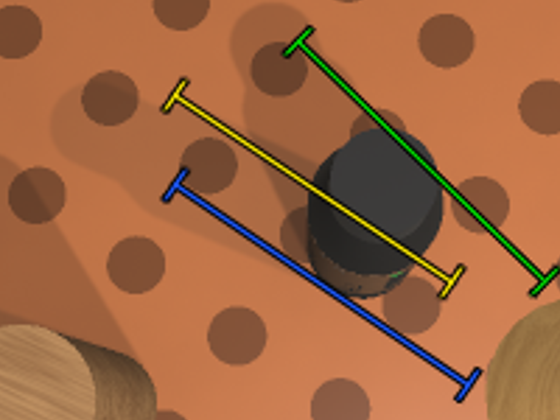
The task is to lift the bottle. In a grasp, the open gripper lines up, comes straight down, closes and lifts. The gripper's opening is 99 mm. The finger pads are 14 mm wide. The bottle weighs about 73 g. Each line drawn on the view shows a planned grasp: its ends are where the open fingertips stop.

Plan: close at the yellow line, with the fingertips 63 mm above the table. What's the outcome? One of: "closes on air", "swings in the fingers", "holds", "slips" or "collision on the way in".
holds
